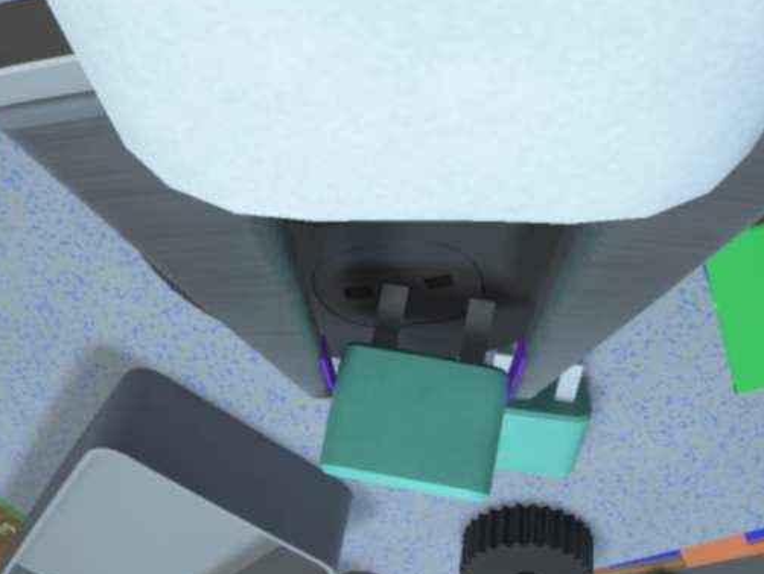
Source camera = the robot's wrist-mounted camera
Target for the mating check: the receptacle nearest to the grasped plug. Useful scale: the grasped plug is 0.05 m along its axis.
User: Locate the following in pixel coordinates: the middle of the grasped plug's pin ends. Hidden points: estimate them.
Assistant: (439,293)
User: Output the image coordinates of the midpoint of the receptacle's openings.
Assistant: (397,287)
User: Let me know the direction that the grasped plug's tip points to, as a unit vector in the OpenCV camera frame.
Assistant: [0.18, -0.98, 0.06]
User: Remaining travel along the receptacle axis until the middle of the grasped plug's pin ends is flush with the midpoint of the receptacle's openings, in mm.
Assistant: 4 mm
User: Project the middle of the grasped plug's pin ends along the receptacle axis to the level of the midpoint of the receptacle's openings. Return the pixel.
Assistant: (439,280)
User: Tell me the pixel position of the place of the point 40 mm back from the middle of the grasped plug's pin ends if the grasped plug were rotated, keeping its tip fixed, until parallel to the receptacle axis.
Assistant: (433,436)
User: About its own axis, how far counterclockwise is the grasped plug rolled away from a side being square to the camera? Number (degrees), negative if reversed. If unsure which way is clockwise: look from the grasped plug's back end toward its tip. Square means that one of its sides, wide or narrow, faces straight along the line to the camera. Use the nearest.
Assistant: 3
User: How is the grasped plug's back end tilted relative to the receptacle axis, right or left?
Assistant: left
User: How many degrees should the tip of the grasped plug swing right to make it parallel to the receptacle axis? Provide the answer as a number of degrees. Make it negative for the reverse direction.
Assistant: -7
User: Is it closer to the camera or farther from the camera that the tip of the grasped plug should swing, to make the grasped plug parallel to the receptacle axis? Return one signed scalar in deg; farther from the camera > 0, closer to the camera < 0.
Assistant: 18
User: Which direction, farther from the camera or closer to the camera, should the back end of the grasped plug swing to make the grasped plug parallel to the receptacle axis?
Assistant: closer
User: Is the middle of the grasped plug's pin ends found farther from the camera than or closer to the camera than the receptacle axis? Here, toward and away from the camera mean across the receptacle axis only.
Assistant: closer
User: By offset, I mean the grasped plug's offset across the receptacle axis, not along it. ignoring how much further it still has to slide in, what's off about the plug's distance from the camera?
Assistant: it's too close
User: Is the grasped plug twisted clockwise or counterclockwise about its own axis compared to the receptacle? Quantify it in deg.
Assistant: clockwise, 17°
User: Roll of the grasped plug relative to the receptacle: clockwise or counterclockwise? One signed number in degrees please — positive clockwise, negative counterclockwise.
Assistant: 17
